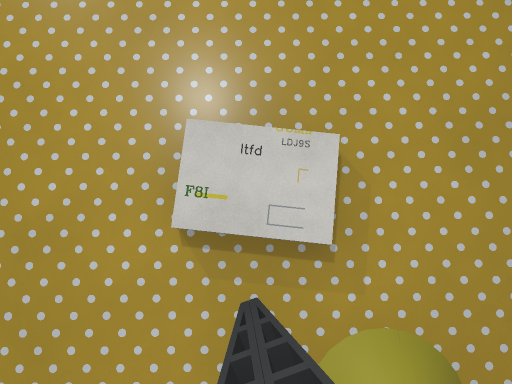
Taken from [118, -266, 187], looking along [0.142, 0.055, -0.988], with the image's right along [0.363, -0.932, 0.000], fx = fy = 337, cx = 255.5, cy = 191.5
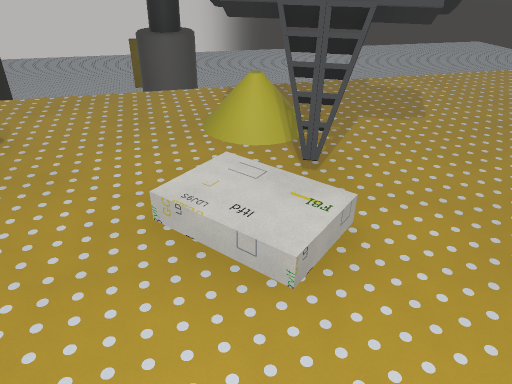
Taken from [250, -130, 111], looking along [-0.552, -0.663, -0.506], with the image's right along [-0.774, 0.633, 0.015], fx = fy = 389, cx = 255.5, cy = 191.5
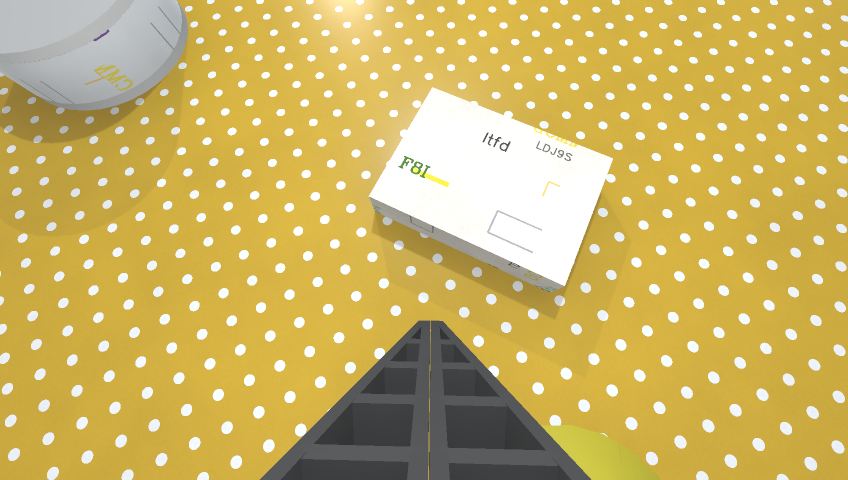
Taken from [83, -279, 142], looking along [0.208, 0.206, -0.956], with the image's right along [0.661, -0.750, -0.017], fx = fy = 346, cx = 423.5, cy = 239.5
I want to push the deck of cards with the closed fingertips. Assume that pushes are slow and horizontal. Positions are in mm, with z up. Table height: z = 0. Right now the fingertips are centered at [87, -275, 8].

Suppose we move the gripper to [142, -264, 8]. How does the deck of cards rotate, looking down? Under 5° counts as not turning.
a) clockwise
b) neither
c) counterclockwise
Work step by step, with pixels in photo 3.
The push goes from [430, 331] to [497, 209].
In photo 3, it goes mostly up.
The center of mass is at [488, 186].
The push's line passes right of the center of mass.
Pushing up, right of the center of mass, turns it counterclockwise.
Answer: c

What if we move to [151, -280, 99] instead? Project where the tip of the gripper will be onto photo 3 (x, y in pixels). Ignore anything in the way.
[719, 18]

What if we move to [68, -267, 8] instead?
[379, 355]

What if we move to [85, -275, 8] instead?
[426, 335]
